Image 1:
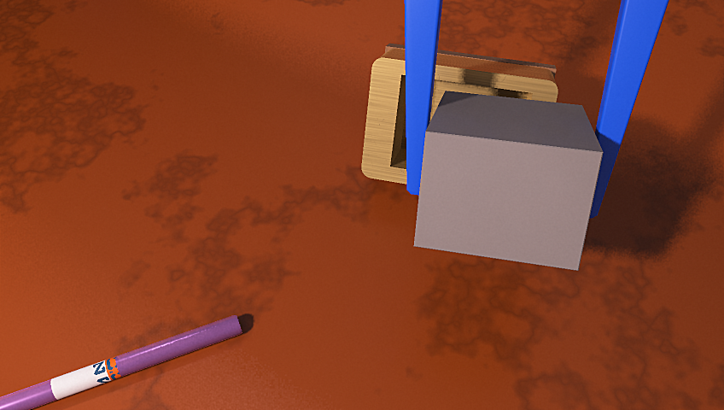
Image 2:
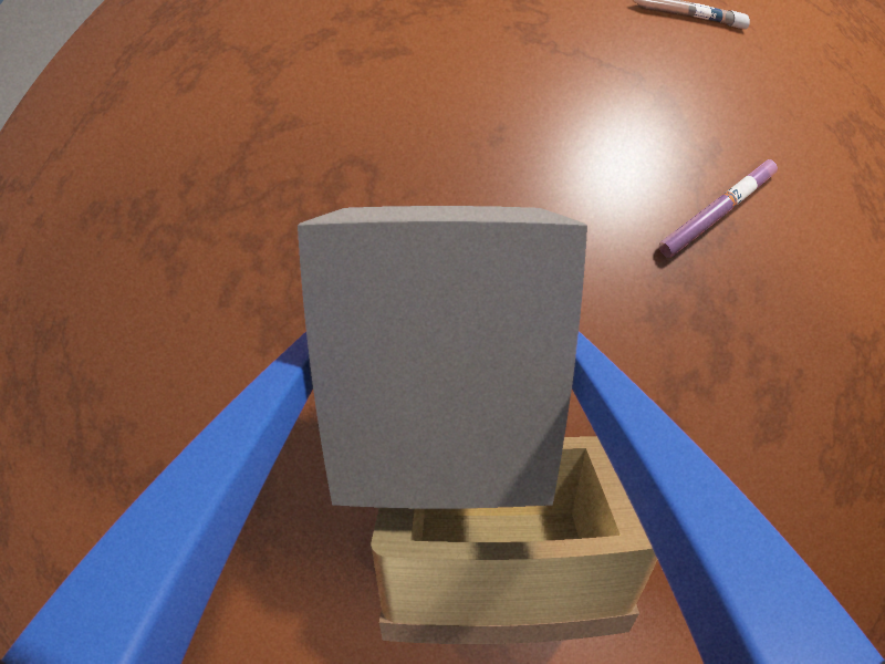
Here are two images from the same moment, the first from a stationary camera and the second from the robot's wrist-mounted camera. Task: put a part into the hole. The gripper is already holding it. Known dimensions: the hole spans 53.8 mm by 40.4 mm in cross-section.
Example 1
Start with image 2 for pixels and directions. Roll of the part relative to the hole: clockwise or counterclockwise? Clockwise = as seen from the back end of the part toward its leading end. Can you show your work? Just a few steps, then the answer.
Across its leading end, its midline runs from (346, 458) to (538, 458)
Matched to the hole, that would run from (347, 456) to (538, 460)
So it's rolled about 2° counterclockwise
=> Counterclockwise
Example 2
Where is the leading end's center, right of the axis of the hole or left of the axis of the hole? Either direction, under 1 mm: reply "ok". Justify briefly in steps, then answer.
Leading end at (442, 460), hole at (511, 490)
Gap along the axis ≈ 10.4 mm
Pushed straight in, it lands at (442, 489)
Its miss has a component of 69.4 px left
Scale that way ≈ 3.53 px/mm
Offset = 69.4 / 3.53 = 19.7 mm
=> Left
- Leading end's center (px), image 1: (505, 145)
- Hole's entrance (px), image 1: (458, 131)
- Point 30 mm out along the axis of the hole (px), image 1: (452, 150)
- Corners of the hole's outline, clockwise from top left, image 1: (401, 74), (532, 93), (514, 186), (390, 166)
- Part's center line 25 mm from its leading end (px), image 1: (504, 164)
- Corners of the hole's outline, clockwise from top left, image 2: (422, 448), (585, 448), (620, 535), (410, 540)
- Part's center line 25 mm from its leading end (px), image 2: (442, 378)
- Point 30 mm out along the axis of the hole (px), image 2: (521, 399)
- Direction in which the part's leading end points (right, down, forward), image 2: [0.00, 0.94, 0.34]
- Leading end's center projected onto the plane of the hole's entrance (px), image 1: (505, 139)
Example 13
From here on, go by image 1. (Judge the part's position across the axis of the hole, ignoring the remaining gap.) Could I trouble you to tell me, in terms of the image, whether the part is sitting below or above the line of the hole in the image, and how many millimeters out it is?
Below, 2.3 mm
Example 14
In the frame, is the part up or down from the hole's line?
It's down from the line in the frame.
